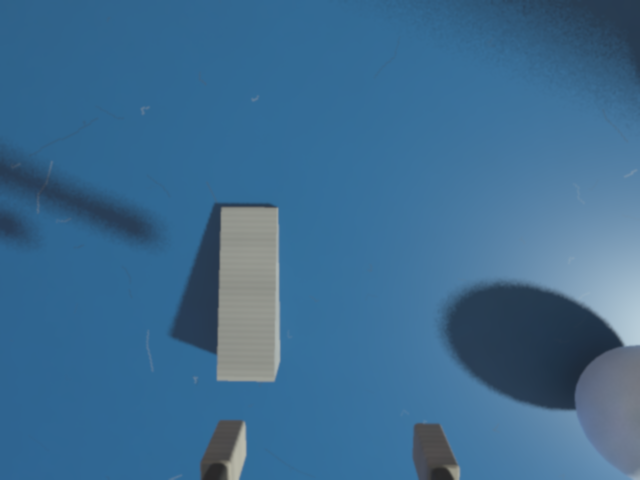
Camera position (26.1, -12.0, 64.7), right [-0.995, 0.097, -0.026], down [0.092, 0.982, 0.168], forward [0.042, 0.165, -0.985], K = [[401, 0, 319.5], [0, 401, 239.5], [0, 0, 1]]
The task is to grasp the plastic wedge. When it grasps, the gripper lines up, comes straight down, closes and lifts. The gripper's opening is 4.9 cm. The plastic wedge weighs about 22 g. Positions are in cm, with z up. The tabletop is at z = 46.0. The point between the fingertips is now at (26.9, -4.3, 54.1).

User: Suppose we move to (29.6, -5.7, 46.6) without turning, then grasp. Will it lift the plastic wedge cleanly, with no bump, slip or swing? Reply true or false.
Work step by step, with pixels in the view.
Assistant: Open fingertips: (217, 312) and (319, 313)
Their height above the table: 0.6 cm
Way in: clear.
The fingers overlap it by 1.0 cm from their tips.
Width at the pads: 2.5 cm
Once gripped, the pads press on it head-on.
Weight: about 22 g
Center of mass: (250, 309), 0.2 cm horizontally from the middle of where it's gripped
The pads can hold that.
Answer: true
